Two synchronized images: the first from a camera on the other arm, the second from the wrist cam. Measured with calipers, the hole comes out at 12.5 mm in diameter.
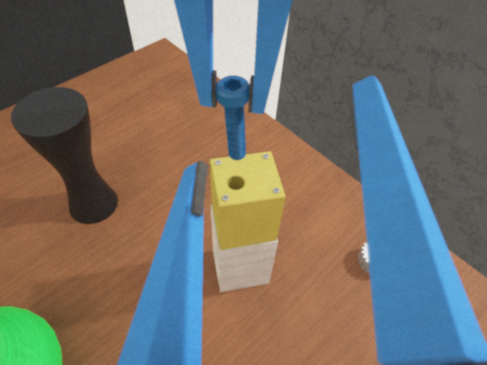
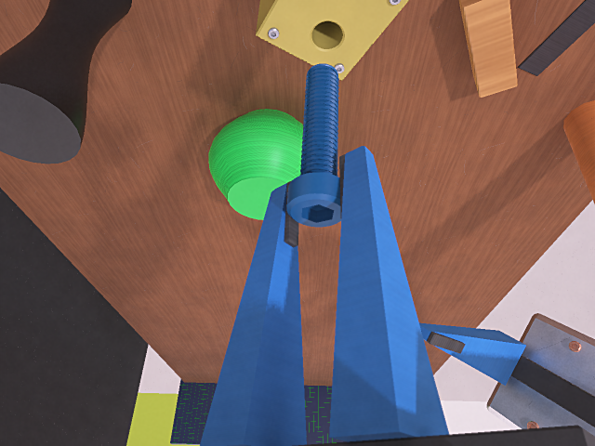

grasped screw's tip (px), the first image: [237, 153]
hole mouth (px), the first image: [235, 182]
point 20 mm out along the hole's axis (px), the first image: [236, 164]
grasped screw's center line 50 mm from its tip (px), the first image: [233, 97]
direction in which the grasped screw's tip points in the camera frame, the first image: [0.02, 0.59, 0.81]
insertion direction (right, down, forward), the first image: [-0.05, 0.61, 0.79]
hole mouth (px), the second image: [327, 36]
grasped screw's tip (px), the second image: [322, 75]
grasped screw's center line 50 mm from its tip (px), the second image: [318, 189]
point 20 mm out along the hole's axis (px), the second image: [327, 68]
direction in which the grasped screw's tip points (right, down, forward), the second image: [0.05, -0.87, 0.49]
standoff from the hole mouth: 27.1 mm
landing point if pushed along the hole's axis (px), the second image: [322, 31]
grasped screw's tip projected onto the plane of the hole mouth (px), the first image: [236, 178]

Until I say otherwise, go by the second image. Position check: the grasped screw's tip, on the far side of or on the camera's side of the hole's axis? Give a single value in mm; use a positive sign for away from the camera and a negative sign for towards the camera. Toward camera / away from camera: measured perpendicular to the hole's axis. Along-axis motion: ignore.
-2.5

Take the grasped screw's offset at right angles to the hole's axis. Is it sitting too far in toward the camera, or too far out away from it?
Too far in toward the camera

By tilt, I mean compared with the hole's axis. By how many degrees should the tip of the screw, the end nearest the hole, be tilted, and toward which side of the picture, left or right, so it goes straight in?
2° to the left

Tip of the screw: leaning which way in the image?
Right

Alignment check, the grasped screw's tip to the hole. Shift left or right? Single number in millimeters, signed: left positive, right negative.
-1.9

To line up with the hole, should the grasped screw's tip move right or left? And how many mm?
right, 1.9 mm

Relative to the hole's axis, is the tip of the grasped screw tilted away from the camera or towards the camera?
towards

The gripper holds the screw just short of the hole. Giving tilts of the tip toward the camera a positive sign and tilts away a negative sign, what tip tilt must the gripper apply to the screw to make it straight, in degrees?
-4°

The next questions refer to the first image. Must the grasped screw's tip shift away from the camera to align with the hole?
no

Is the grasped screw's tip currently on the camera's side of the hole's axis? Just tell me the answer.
no
